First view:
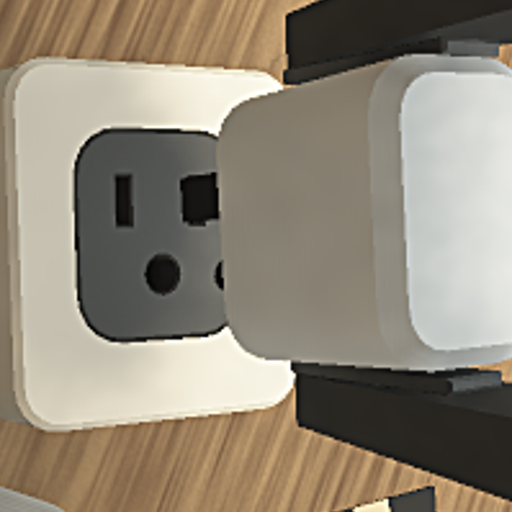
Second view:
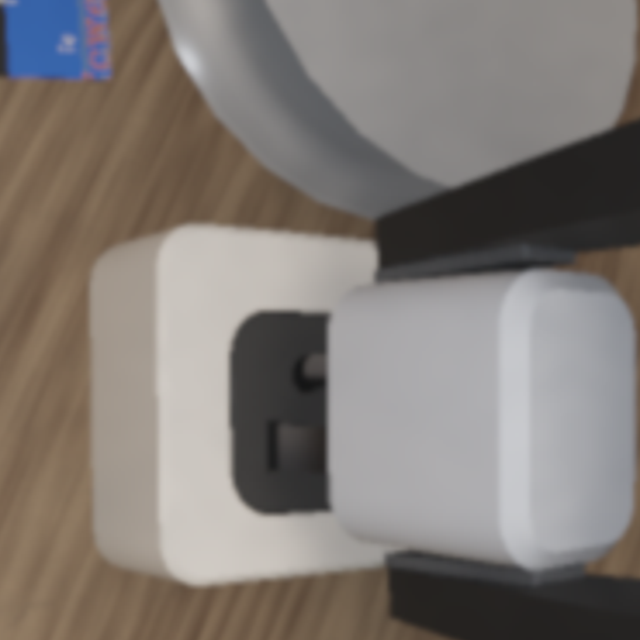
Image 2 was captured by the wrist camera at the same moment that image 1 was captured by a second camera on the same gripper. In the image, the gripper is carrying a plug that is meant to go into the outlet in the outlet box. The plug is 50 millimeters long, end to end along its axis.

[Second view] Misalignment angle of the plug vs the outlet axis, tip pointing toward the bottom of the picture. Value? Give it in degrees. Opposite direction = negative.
-1
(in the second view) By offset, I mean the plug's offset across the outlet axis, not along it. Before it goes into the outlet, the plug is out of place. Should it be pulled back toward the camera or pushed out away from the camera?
Pushed out
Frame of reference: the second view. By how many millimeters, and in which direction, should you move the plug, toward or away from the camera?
5.3 mm away from the camera
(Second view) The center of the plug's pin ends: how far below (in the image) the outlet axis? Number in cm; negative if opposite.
-0.04
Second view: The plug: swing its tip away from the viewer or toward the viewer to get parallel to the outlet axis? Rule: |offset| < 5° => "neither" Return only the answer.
neither
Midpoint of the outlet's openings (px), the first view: [161, 235]
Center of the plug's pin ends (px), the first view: [223, 235]
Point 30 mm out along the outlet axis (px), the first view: [283, 227]
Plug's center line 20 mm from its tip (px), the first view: [306, 227]
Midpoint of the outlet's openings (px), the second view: [308, 412]
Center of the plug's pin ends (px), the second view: [315, 409]
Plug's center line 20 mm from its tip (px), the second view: [409, 413]
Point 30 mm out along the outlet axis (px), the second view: [441, 412]
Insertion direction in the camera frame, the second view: [-0.54, -0.08, 0.84]
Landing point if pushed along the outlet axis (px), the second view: [281, 410]
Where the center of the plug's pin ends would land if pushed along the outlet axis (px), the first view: [191, 236]
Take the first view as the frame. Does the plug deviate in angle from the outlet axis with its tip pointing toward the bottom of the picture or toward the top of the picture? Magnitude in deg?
Down, 1°
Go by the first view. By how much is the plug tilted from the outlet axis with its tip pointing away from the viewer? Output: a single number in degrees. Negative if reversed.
1
